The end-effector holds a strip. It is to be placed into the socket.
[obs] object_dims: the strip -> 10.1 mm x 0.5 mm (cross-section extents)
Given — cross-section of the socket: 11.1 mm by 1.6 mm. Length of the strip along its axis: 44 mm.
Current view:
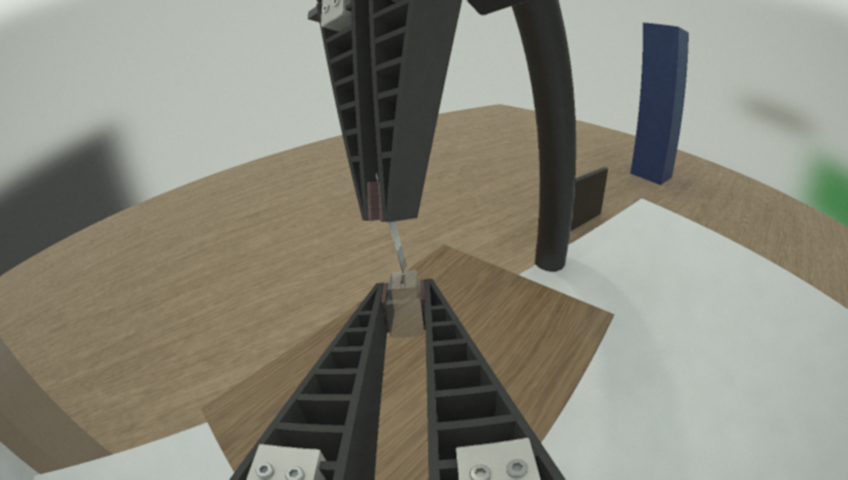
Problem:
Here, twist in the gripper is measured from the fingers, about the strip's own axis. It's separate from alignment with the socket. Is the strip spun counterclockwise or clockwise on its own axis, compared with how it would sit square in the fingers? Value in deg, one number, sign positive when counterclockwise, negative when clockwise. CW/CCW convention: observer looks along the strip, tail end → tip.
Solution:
32
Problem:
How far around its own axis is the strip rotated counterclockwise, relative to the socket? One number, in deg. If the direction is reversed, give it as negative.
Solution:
-7
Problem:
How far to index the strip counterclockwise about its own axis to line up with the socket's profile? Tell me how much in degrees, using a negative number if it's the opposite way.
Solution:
7
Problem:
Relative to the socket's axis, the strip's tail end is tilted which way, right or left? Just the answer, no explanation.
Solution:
Left
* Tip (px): (404, 268)
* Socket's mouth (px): (402, 279)
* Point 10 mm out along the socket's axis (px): (400, 258)
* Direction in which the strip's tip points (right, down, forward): [0.24, 0.94, 0.24]
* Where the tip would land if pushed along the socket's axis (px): (406, 278)
